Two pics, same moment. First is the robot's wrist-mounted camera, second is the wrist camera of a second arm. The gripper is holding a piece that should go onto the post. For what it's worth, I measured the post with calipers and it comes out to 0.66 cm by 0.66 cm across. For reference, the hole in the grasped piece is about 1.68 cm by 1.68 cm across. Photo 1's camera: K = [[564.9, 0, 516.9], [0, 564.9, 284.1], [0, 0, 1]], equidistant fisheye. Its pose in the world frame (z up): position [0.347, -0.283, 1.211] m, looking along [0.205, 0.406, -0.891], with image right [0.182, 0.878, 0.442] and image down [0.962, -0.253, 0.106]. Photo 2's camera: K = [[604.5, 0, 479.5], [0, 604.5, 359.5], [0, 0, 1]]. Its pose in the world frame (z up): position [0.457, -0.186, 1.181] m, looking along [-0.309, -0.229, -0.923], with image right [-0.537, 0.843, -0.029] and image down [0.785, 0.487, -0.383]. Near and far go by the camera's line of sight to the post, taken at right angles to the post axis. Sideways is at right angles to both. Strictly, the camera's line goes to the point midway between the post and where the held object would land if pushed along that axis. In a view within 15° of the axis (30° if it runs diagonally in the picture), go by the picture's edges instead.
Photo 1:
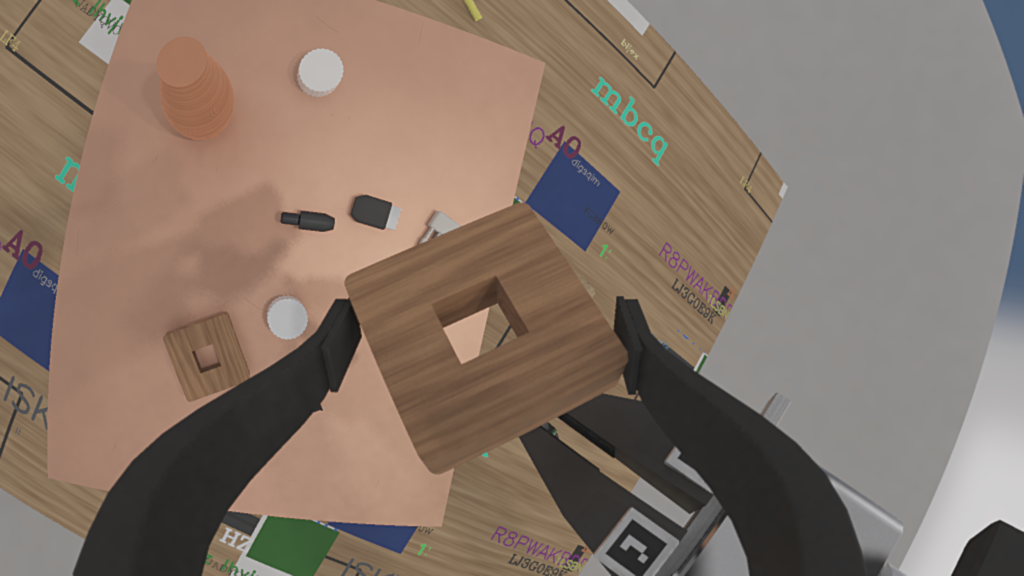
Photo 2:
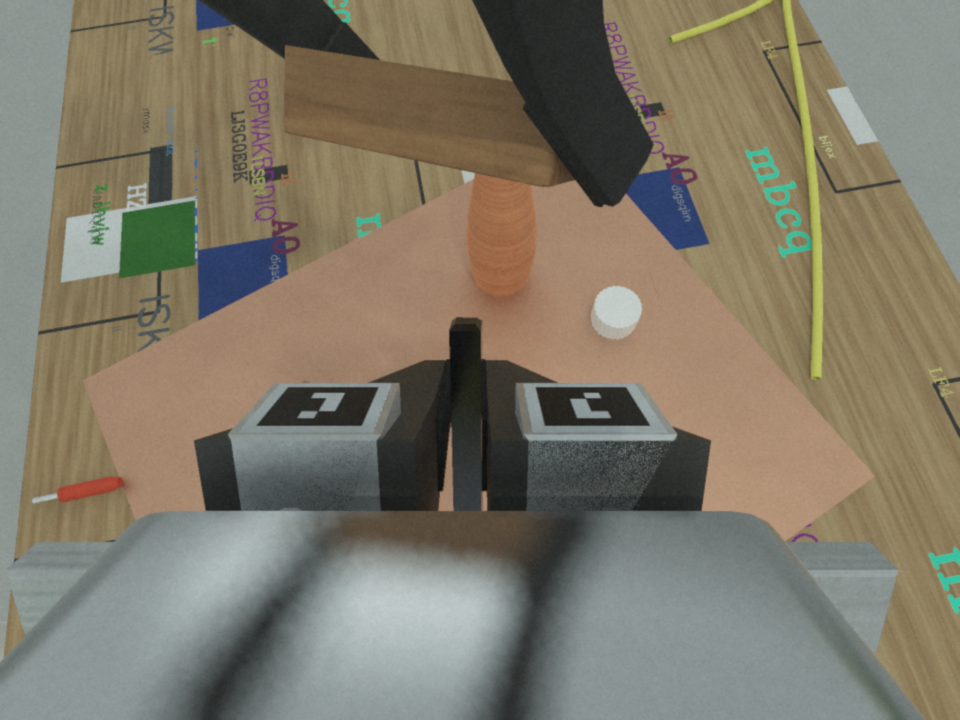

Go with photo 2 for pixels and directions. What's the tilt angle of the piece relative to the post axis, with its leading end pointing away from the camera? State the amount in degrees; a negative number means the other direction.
2

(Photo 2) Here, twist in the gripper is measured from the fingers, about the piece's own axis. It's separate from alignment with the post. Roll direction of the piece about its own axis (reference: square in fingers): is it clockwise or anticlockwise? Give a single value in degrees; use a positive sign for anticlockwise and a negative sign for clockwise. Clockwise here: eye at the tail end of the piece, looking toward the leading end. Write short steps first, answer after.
Across its leading end, its midline runs from [357, 132] to [585, 178]
Square in the fingers, that would run from [396, 134] to [553, 179]
So it's rolled about 28° anticlockwise
Answer: 28

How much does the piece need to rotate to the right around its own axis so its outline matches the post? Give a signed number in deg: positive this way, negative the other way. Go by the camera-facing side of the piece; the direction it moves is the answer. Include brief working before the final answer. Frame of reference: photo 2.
Across its leading end, its midline runs from [357, 132] to [585, 178]
Matched to the post, that would run from [339, 133] to [588, 174]
So it's rolled about 20° to the left
Answer: 20

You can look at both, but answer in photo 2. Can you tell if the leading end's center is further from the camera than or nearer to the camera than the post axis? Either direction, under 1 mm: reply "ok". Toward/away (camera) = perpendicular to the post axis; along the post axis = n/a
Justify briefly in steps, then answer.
Photo 2: leading end at [464, 153], post at [465, 320]
Photo 1: leading end at [482, 343], post at [520, 392]
Let g be the gap along the axis, d the offset away from photo 2's camera, and s the offset to the right in photo 2
s ≈ 0.1 mm
In photo 2 it looks 33.7 mm out along the axis: 0.95 g + 0.32 d = 33.7
In photo 1 it looks 15.1 mm out along the axis: 0.26 g + 0.86 d + 0.45 s = 15.1
Solving: g = 32.9 mm, d = 7.6 mm
Answer: Further

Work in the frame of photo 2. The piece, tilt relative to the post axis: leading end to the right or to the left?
Left

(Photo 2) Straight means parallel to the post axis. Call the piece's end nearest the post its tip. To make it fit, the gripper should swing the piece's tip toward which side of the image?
Right
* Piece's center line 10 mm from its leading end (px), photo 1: [480, 325]
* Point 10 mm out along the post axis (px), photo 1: [516, 384]
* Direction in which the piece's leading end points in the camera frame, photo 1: [0.00, 0.51, 0.86]
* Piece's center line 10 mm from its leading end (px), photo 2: [471, 100]
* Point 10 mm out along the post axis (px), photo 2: [465, 274]
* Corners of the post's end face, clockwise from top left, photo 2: [456, 317], [476, 317], [475, 324], [454, 323]
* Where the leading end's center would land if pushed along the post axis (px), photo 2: [466, 309]
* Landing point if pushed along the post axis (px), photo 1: [501, 377]
